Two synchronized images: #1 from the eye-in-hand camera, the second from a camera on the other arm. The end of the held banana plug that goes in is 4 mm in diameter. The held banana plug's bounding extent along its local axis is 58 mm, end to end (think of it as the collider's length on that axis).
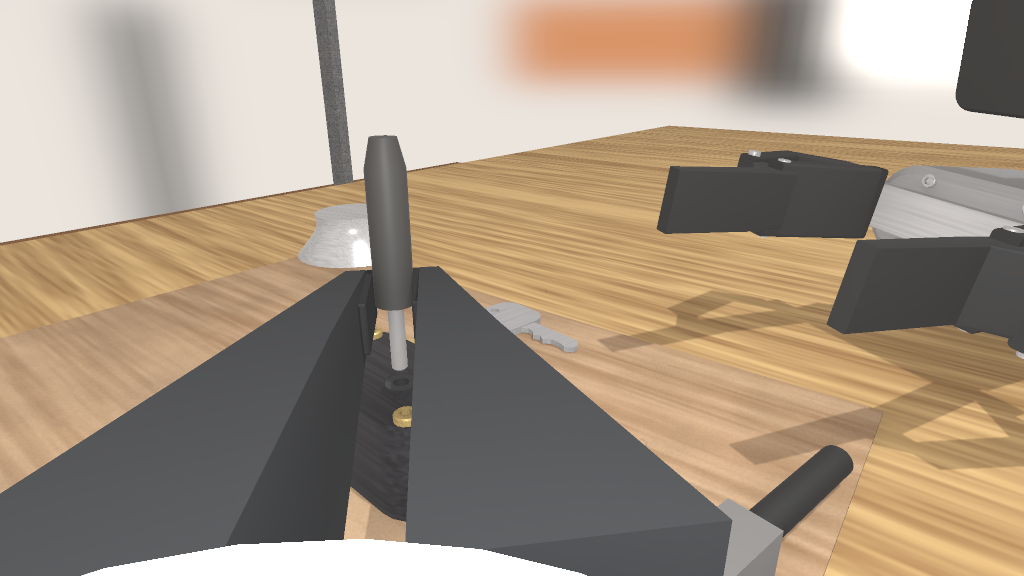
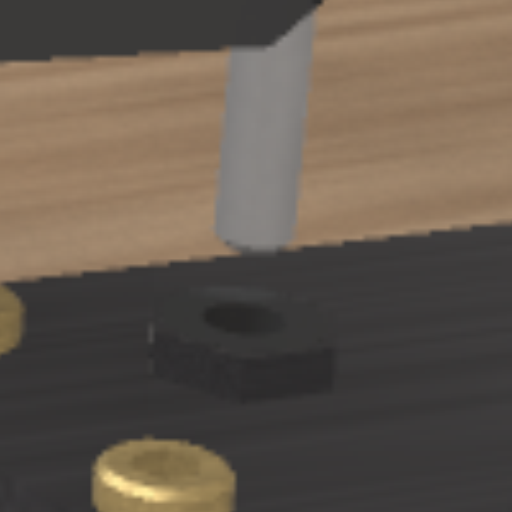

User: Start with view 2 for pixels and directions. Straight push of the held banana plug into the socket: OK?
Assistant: Yes. It's lined up and straight, so push it straight in.
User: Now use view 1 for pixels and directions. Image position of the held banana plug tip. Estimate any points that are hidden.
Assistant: [400, 368]
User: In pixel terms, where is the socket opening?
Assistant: [401, 382]
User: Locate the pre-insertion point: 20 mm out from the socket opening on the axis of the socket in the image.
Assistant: [395, 311]
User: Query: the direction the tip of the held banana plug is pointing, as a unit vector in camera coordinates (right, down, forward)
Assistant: [0.00, 0.94, 0.35]
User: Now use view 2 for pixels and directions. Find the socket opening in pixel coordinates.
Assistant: [244, 319]
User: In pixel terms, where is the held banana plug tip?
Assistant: [252, 244]
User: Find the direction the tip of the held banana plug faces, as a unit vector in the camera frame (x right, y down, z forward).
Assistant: [-0.07, 0.97, 0.22]
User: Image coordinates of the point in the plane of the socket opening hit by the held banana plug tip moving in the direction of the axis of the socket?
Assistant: [246, 320]
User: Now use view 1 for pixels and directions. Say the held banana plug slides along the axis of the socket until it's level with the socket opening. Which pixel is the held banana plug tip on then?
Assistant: [401, 382]
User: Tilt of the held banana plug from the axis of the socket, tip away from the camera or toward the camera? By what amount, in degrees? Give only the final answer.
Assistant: 0 degrees
